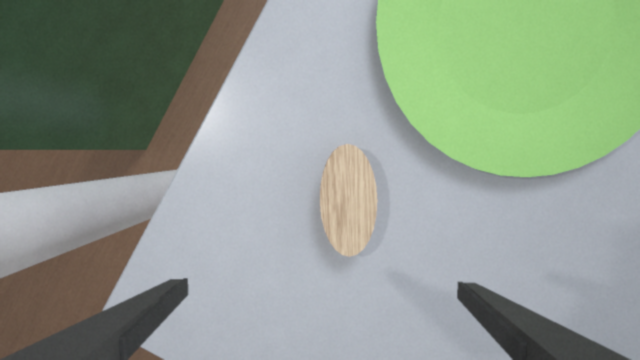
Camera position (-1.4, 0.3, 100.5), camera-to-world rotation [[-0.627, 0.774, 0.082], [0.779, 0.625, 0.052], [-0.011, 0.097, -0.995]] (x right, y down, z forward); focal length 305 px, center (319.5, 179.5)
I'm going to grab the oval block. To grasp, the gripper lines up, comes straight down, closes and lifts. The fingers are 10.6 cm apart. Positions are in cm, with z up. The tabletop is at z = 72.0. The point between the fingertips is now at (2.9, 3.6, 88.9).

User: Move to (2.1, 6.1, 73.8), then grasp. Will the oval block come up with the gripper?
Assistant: Yes

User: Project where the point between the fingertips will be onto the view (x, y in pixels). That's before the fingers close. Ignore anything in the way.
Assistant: (349, 222)

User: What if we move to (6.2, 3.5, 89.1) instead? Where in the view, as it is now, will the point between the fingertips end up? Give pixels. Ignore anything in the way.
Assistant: (267, 350)

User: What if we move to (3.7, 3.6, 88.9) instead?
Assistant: (309, 302)

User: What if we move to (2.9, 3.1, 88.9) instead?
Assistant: (311, 279)

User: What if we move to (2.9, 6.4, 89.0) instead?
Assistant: (377, 332)

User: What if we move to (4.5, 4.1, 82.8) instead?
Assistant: (311, 267)

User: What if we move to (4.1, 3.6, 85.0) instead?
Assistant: (306, 272)

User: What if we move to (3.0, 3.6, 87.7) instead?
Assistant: (320, 277)

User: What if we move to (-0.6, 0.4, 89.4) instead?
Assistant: (311, 169)
